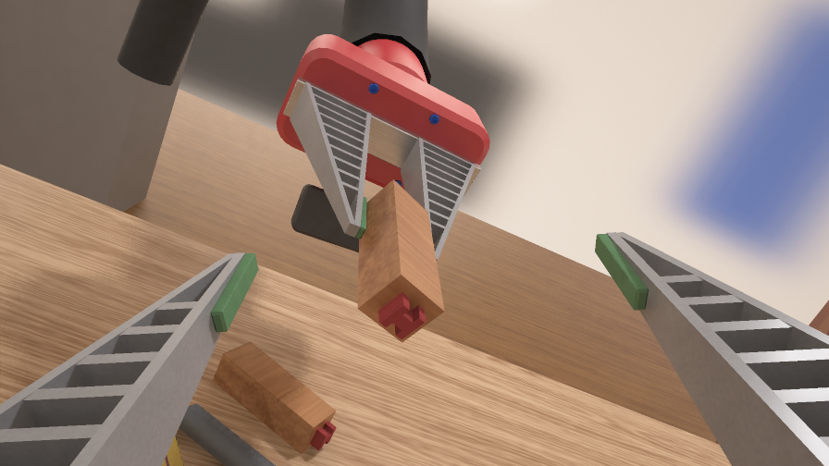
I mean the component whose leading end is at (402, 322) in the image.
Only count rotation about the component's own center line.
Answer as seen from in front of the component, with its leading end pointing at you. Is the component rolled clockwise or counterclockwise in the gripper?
clockwise
